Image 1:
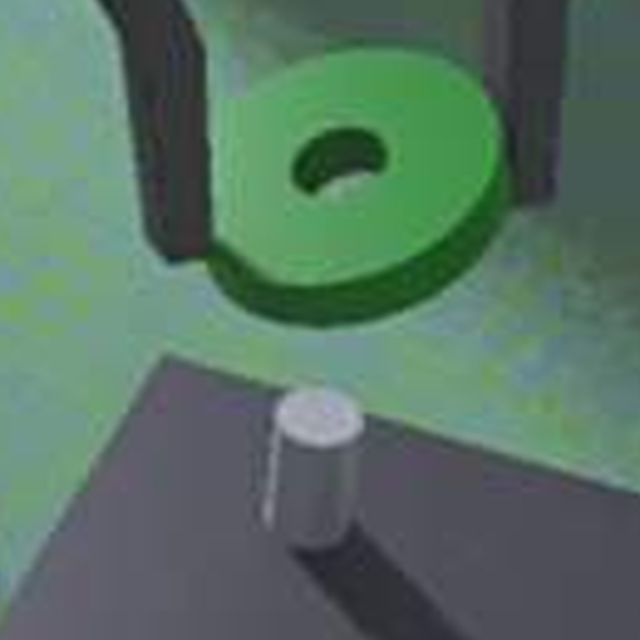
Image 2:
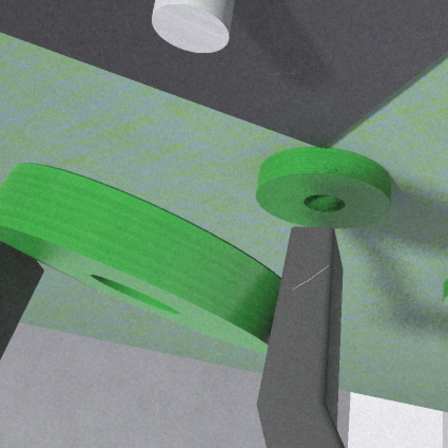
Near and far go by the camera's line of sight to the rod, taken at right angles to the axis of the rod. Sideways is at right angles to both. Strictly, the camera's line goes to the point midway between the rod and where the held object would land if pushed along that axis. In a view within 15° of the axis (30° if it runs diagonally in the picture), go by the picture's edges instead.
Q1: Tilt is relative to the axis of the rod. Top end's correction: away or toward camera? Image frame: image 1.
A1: away
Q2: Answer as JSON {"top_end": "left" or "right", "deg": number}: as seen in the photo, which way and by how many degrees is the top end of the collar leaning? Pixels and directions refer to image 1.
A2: {"top_end": "left", "deg": 18}
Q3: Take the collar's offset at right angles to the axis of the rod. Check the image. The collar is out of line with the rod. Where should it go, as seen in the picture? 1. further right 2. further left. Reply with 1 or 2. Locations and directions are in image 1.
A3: 2
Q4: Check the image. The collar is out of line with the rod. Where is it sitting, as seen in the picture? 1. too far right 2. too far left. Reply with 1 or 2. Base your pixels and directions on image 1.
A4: 1
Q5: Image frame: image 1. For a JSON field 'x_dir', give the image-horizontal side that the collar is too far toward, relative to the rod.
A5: right
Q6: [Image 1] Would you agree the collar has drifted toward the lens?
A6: Yes
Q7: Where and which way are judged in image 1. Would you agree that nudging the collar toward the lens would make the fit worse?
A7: Yes
